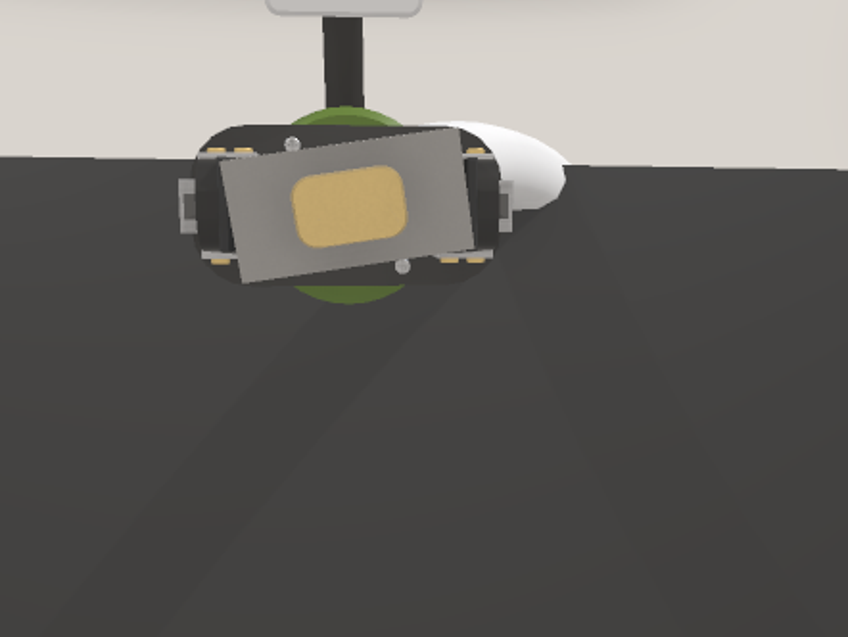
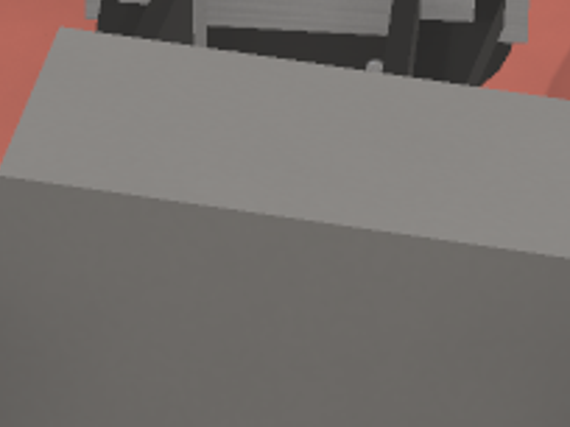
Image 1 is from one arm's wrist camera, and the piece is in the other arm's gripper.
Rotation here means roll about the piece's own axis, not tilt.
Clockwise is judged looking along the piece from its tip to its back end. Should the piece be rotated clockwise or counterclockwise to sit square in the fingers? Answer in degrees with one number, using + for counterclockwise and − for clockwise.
-8
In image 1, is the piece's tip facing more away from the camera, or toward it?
toward
